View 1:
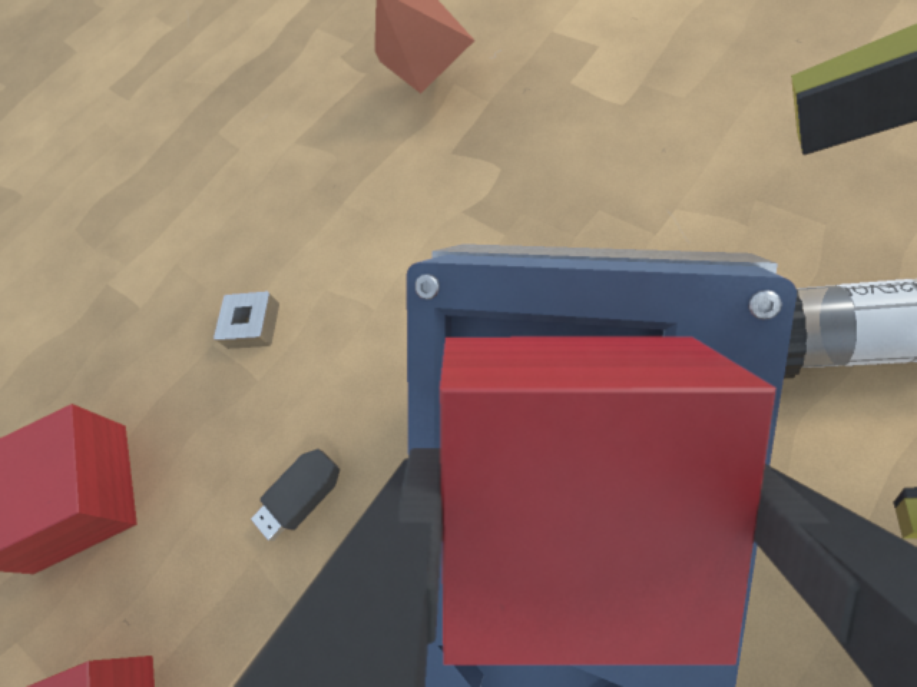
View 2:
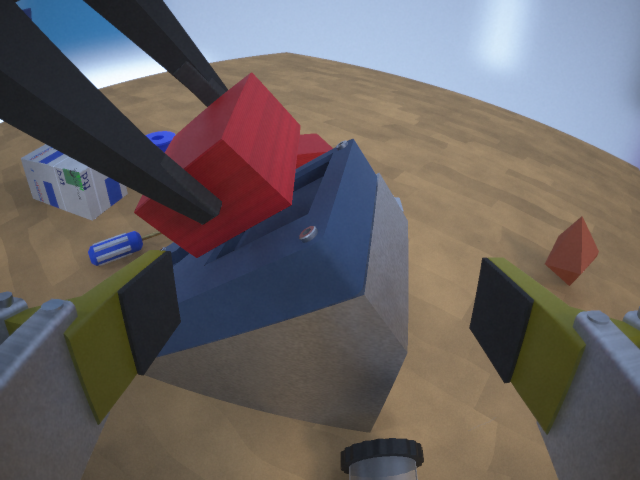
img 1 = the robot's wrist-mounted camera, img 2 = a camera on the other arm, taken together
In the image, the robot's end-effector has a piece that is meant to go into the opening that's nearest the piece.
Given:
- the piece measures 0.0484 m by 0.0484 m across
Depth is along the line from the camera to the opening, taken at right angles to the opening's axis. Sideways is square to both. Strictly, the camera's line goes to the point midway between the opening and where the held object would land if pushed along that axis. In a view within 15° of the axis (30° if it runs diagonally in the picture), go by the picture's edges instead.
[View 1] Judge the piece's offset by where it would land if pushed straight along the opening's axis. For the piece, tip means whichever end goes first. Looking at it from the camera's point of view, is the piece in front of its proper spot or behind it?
front

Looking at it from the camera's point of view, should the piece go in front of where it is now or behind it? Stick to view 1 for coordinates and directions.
behind

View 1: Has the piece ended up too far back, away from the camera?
No

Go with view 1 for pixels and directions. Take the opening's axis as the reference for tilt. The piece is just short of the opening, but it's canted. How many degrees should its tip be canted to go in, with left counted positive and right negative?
-16°

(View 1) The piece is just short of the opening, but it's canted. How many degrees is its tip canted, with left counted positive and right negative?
+16°

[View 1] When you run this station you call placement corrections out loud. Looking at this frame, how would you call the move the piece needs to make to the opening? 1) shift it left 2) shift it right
1

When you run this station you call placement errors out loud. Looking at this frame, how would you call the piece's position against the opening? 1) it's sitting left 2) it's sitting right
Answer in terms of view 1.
2
